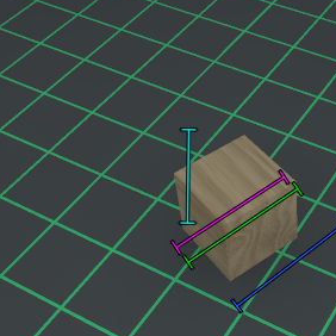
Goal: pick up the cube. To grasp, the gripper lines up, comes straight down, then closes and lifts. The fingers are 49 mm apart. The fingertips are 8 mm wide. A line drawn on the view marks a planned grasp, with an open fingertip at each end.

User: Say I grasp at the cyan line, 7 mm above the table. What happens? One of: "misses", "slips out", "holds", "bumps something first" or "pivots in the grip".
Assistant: bumps something first
